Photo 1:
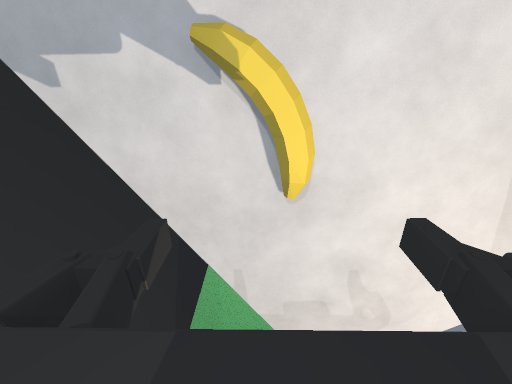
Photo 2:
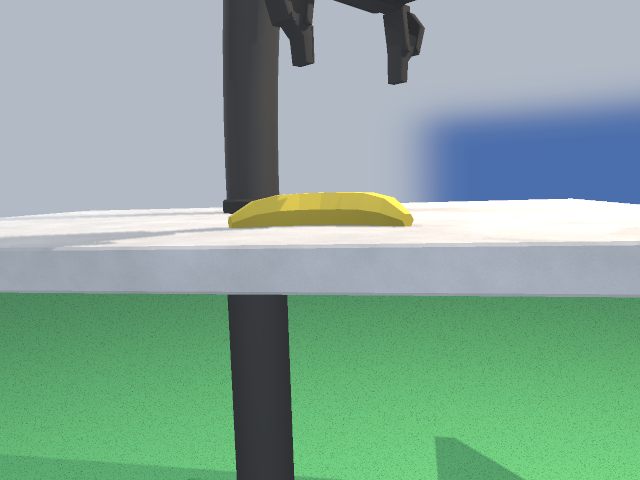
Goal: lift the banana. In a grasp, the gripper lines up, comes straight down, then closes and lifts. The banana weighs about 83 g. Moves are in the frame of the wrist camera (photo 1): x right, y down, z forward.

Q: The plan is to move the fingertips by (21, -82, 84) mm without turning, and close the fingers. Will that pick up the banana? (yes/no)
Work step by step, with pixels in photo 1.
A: Open fingertips: (234, 112) and (364, 110)
Their height above the table: 11 mm
Way in: clear.
The fingers overlap it by 17 mm from their tips.
Width at the pads: 40 mm
Once gripped, the pads press on it head-on.
Weight: about 83 g
Center of mass: (273, 110), 6 mm horizontally from the middle of where it's gripped
The pads can hold that.
Answer: yes

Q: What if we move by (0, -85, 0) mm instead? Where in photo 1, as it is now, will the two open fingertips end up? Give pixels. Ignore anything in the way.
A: (169, 45) and (402, 41)

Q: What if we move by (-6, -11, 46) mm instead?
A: (185, 203) and (348, 202)

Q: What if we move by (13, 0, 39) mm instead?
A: (212, 221) and (383, 221)

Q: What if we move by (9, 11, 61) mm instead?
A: (213, 233) and (362, 232)
